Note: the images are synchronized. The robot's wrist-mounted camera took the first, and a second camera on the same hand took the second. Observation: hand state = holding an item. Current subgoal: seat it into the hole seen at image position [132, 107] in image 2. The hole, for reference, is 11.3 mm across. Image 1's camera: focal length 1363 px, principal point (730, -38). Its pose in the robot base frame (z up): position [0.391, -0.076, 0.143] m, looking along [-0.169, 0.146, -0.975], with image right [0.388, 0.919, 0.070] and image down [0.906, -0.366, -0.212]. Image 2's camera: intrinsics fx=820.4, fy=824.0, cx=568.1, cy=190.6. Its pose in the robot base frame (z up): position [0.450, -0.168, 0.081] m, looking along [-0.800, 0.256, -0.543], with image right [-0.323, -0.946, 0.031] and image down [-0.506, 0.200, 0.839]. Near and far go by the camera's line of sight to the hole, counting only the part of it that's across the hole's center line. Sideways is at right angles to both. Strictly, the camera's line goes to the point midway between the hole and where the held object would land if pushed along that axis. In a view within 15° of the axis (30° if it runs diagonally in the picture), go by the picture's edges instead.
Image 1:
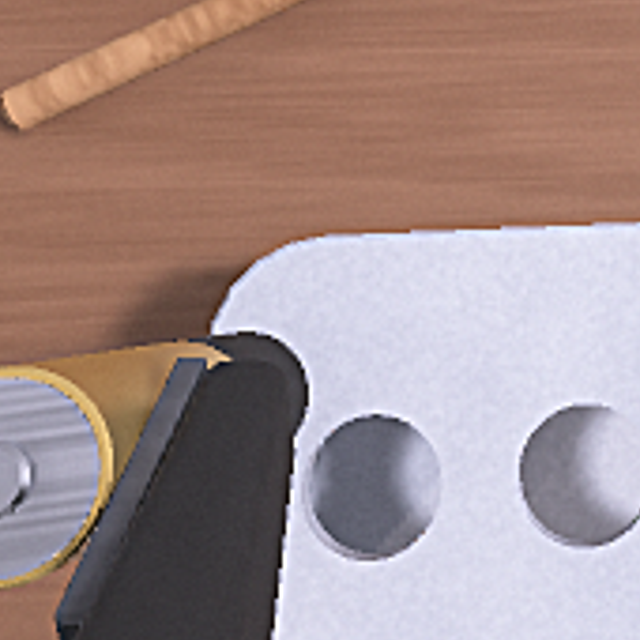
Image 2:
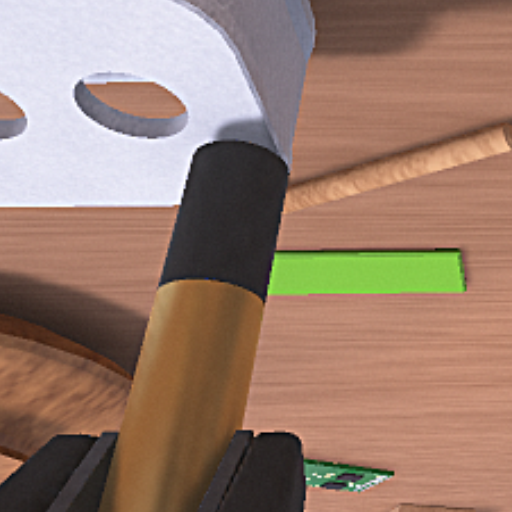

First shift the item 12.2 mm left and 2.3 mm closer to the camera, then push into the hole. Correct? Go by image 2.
Yes. It's already straight, so go ahead.
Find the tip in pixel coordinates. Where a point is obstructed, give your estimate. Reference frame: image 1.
(243, 398)
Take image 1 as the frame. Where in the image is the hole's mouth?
(371, 487)
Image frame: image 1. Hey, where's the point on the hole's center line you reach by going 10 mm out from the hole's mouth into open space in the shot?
(346, 509)
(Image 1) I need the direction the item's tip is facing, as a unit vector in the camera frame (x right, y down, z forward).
[-0.08, 0.22, 0.97]
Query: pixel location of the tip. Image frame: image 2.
(242, 164)
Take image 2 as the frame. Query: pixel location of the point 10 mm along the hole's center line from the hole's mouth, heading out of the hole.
(106, 184)
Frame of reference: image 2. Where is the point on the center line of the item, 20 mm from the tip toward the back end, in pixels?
(205, 327)
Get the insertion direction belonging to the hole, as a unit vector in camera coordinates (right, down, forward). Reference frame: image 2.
[-0.03, -0.84, 0.54]
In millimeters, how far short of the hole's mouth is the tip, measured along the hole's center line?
2.3 mm
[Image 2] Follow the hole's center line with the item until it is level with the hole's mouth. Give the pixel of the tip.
(246, 147)
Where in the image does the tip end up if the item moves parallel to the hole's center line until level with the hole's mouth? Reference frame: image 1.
(251, 395)
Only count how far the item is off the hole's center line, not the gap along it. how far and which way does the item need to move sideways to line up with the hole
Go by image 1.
10.2 mm right
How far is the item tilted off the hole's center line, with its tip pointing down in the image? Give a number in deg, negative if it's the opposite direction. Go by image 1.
+1
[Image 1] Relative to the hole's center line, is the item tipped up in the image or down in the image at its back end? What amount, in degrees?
1° up
